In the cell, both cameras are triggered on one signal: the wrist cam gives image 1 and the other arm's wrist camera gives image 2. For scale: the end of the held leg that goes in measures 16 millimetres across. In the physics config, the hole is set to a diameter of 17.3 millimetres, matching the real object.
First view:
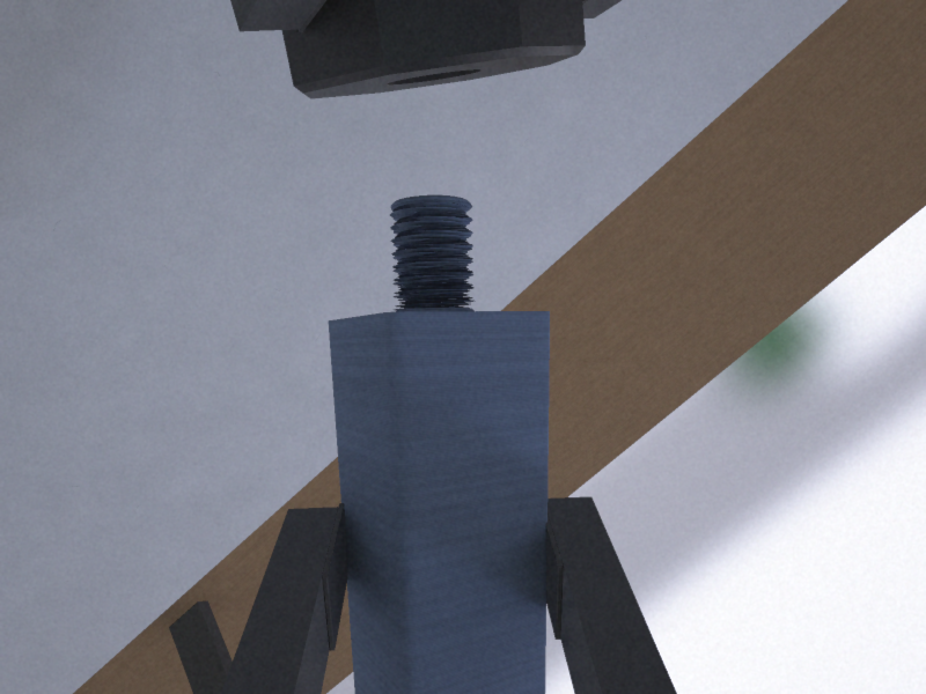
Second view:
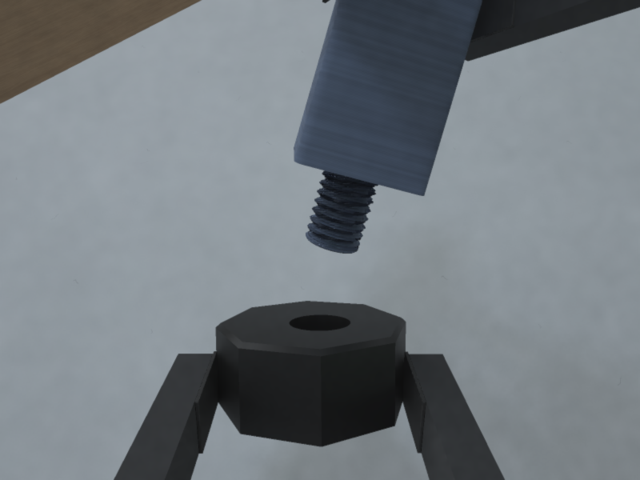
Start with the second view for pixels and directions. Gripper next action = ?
Swing the held leg's tail end 16° to the left and 12° away from the viewer, pivoting on its tip. Shift the held leg 3.4 mm to the left and 2.2 mm toward the viewer. Then slide it straight in.
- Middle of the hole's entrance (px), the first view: [434, 77]
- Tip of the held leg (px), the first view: [431, 203]
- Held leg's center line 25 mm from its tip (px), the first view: [435, 334]
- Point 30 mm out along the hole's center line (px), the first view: [457, 241]
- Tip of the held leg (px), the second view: [331, 243]
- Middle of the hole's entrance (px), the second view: [319, 322]
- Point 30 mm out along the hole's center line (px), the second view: [318, 215]
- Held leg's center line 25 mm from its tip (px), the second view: [356, 157]
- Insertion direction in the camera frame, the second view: [0.01, 1.00, 0.08]
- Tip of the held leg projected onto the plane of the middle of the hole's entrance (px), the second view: [331, 320]
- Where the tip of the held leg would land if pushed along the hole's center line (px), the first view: [412, 80]
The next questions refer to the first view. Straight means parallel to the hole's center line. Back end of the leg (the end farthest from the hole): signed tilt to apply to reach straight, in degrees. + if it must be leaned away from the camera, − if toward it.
19°
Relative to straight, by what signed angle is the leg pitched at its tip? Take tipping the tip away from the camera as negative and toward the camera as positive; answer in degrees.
-19°
